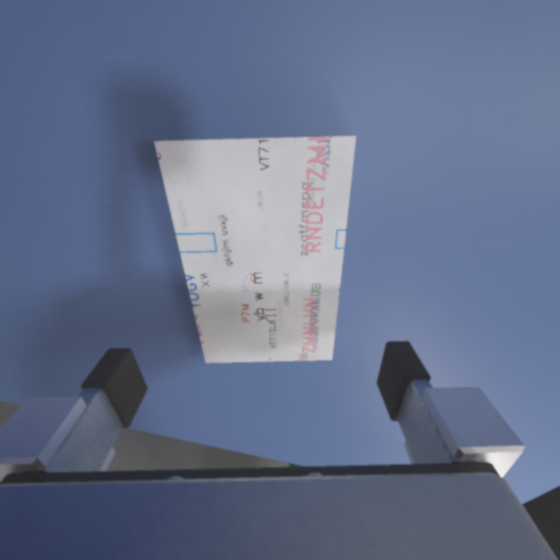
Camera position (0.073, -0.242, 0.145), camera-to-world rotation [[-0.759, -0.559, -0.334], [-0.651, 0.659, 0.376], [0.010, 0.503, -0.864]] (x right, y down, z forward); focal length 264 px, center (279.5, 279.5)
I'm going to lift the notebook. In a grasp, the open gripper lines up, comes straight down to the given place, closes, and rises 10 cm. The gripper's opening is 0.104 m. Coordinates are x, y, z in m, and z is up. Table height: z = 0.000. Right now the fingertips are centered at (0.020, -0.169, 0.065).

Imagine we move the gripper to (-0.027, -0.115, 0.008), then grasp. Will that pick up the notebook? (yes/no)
no
